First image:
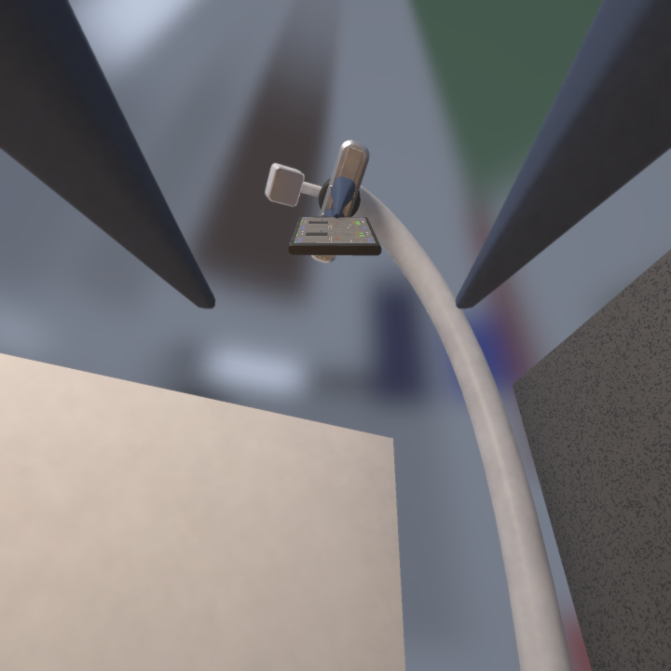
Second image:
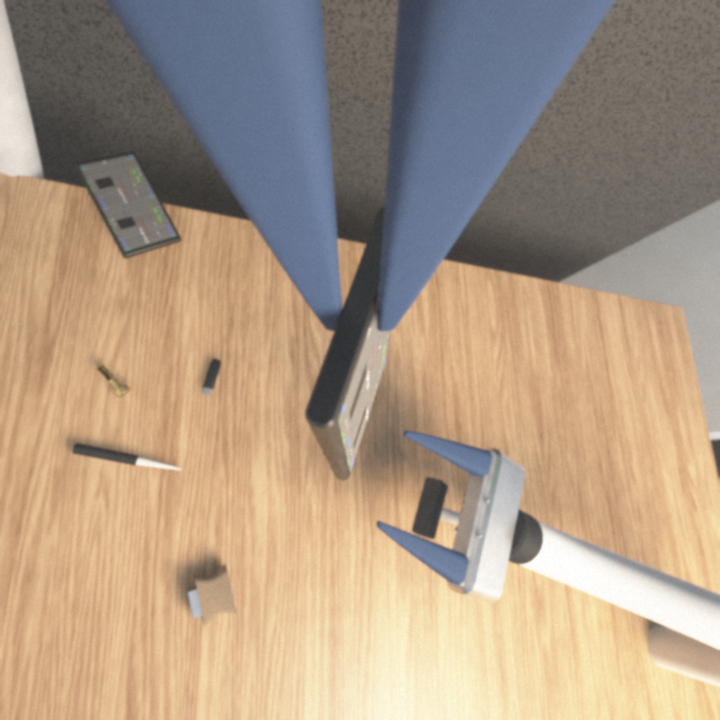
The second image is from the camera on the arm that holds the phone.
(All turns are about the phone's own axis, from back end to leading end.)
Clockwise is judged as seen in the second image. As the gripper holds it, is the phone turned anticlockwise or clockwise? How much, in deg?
clockwise, 17.6°
